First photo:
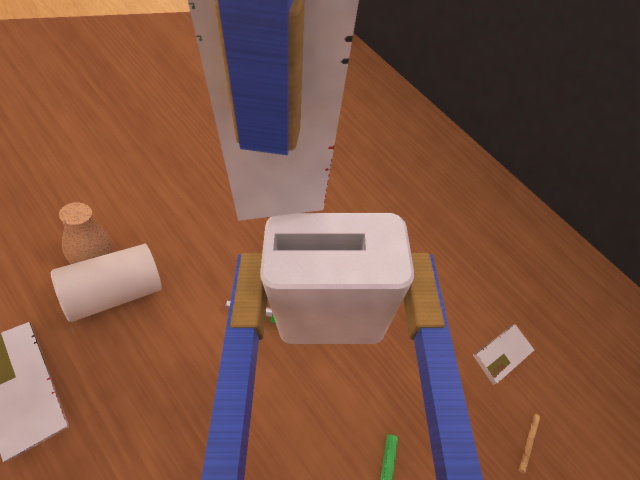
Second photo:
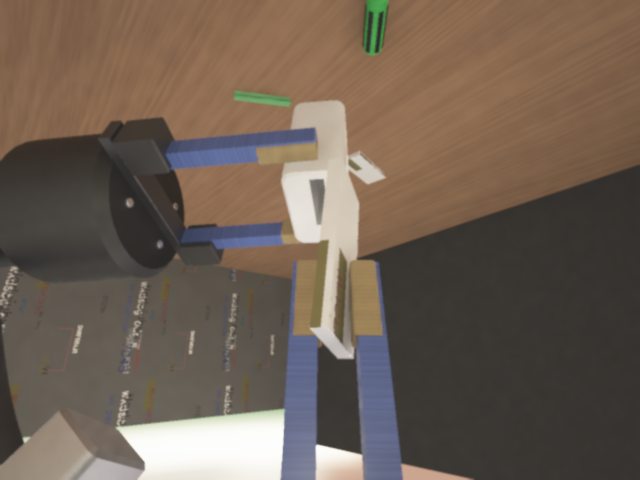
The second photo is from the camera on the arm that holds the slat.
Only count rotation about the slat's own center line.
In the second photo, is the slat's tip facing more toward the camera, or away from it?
Away
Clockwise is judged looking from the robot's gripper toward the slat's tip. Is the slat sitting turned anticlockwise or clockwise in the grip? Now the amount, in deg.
Anticlockwise, 19°
